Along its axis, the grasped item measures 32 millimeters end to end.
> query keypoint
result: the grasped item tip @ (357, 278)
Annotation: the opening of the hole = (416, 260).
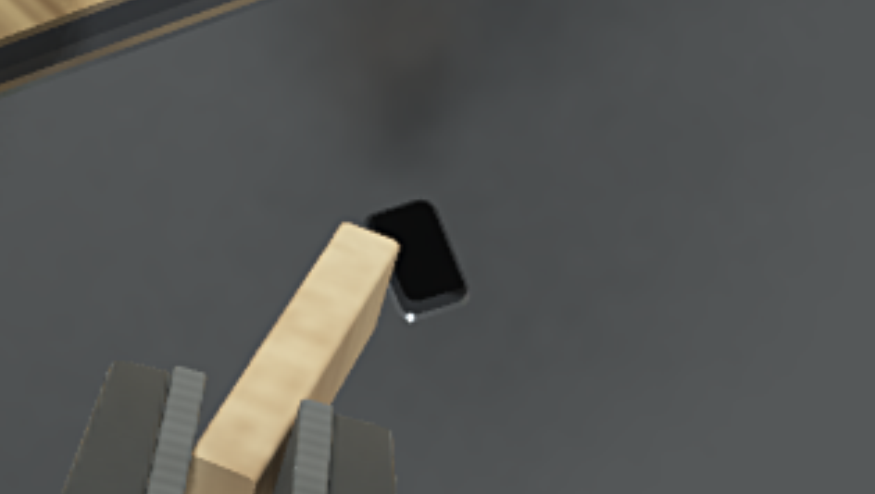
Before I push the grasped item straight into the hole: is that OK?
No. Tilt the grasped item's tail end 9° right and 6° towards the camera, pivoting on its tip. Roll it 37° counterclockwise, as seen from its tail end. Move the grasped item 4 mm right and 6 mm away from the camera. Then push it straight in.
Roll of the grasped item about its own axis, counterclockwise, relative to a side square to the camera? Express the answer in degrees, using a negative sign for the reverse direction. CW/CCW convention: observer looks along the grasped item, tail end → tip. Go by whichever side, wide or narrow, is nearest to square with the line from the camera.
13
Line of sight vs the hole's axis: 26°
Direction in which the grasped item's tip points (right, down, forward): [0.33, -0.48, 0.81]
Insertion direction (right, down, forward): [0.16, -0.44, 0.88]
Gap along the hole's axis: 18 mm
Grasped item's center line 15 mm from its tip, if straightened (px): (332, 371)
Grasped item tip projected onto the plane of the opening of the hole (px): (382, 185)
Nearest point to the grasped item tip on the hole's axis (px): (394, 358)
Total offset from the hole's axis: 7 mm
